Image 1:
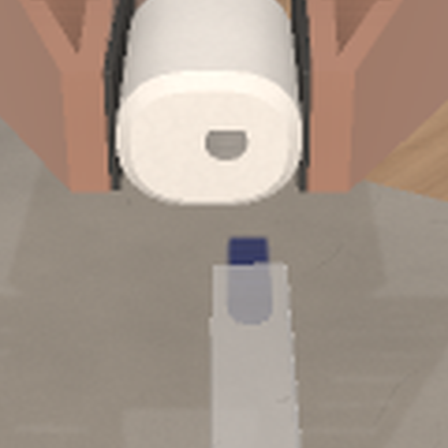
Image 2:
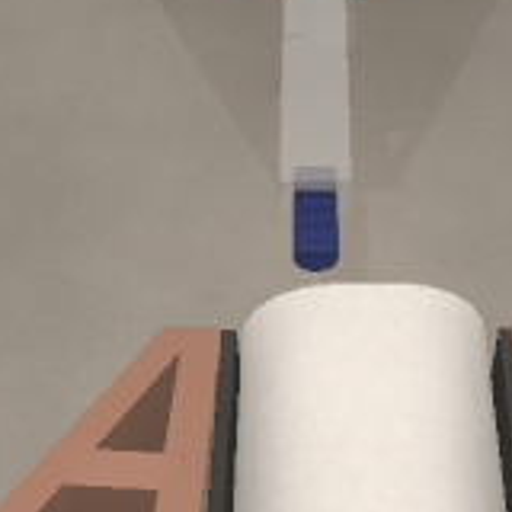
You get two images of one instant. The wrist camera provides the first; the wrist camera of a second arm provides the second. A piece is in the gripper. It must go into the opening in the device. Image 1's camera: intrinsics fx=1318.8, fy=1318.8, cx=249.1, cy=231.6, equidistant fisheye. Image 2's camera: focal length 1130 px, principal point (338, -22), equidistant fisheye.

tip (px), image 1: (248, 247)
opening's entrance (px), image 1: (226, 142)
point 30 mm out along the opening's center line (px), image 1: (227, 328)
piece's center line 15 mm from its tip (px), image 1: (251, 338)
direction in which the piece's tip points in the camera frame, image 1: [-0.02, -0.52, 0.86]
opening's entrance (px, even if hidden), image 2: (340, 326)
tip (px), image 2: (315, 258)
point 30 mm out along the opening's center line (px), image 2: (335, 80)
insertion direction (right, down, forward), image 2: [0.02, 0.59, -0.81]
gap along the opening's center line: 11.4 mm
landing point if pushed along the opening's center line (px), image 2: (316, 362)
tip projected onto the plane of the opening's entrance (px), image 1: (246, 183)
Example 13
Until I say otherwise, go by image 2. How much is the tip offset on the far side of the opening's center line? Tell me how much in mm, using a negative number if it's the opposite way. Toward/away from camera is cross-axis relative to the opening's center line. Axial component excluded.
+5.0
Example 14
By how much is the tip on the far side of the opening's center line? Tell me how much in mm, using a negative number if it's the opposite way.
+5.0
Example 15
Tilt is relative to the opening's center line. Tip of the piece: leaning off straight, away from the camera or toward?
Away
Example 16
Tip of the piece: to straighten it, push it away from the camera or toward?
Toward
